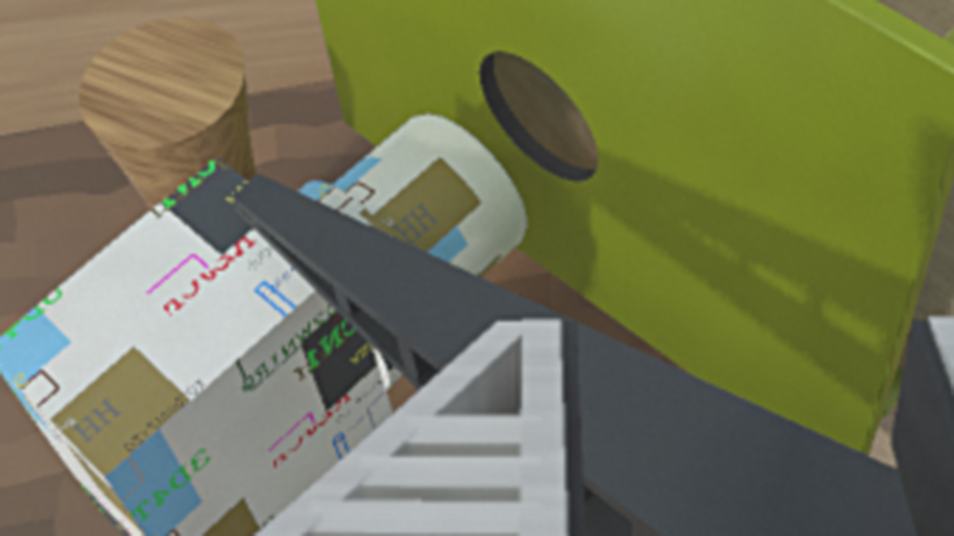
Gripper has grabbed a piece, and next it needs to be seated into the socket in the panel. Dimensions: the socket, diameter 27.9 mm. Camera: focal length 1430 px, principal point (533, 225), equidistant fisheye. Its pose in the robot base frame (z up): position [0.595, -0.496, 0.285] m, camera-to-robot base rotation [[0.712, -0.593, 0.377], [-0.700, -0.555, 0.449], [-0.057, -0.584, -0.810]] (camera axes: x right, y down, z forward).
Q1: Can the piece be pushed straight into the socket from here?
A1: Yes. It's lined up and straight, so push it straight in.

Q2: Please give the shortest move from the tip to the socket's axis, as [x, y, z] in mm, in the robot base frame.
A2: [0.0, 0.0, 0.0]

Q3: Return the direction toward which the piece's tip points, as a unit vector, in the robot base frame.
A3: [1.00, 0.05, 0.00]

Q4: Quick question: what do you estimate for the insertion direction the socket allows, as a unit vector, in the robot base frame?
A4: [1.00, 0.05, 0.00]

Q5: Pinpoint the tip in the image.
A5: (468, 177)

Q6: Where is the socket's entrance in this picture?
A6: (537, 117)

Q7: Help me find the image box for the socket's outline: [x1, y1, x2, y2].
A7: [479, 51, 598, 181]

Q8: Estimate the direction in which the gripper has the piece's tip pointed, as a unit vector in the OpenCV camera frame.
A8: [0.67, -0.62, 0.40]

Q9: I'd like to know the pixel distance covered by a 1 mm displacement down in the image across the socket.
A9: 5.8

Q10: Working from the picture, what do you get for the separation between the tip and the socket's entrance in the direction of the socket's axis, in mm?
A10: 17.1 mm

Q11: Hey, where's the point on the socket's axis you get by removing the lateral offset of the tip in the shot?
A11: (468, 177)

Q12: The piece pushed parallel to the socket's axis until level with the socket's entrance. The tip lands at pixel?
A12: (537, 117)
